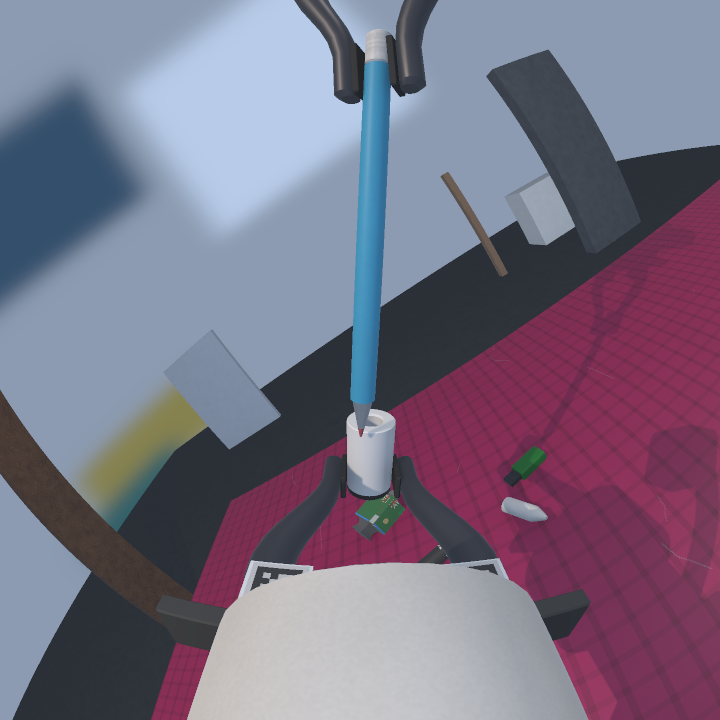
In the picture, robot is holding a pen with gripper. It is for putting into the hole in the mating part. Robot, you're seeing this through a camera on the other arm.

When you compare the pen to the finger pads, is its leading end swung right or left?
left
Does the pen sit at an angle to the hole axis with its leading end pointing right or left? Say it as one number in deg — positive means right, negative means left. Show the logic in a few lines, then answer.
Leading end at (360,436)
50 mm back along its center line: (367,300)
If it were straight, that would be at (363,300)
The difference has a component of 3.9 px right
At about 3.15 px/mm, that's 3.9 / 3.15 = 1.2 mm
Its back end leans asin(1.2 / 50) = 1° that way, so its leading end points left
Answer: -1
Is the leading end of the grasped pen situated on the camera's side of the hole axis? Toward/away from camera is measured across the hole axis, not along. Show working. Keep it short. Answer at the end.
Leading end at (360,436), hole at (371,419)
Gap along the axis ≈ 0.1 mm
Pushed straight in, it lands at (360,436)
Its miss has a component of 16.8 px towards the camera
Scale that way ≈ 1.31 px/mm
Offset = 16.8 / 1.31 = 12.8 mm
Answer: yes
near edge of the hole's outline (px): (371,425)
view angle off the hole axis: 61 degrees
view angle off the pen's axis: 58 degrees
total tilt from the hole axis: 1 degree
